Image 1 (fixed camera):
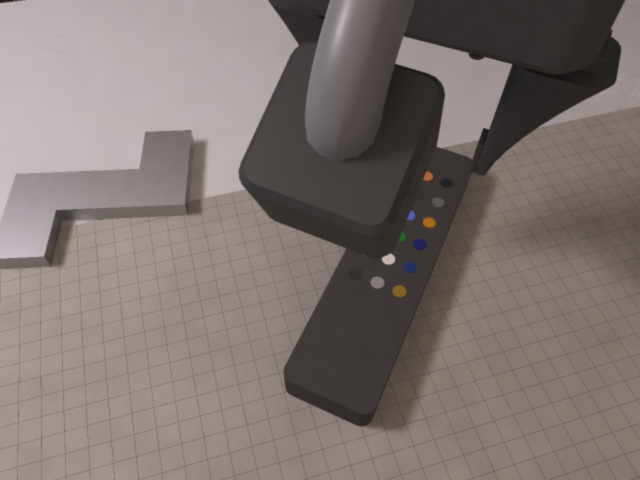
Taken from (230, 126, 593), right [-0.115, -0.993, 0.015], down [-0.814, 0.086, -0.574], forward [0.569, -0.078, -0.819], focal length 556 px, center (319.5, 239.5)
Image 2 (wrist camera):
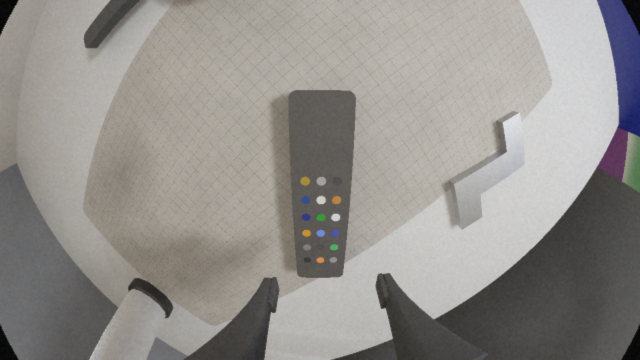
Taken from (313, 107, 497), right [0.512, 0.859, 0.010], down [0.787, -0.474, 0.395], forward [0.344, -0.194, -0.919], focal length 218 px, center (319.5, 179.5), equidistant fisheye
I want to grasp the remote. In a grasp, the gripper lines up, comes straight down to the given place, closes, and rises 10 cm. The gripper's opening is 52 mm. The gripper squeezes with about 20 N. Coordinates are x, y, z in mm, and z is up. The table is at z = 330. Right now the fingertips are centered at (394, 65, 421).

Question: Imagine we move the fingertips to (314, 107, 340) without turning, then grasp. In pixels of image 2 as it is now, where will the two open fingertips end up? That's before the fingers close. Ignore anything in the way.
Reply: (281, 94) and (355, 92)

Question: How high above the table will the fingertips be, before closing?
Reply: 10 mm

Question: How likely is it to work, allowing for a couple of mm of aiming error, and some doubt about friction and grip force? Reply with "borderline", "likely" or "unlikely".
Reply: borderline

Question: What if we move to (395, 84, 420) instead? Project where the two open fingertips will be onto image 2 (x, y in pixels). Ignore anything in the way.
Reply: (310, 271) and (409, 263)

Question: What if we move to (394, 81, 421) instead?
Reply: (304, 273) and (404, 266)

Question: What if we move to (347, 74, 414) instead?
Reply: (236, 202) and (351, 200)

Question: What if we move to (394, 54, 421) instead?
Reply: (263, 287) and (358, 286)
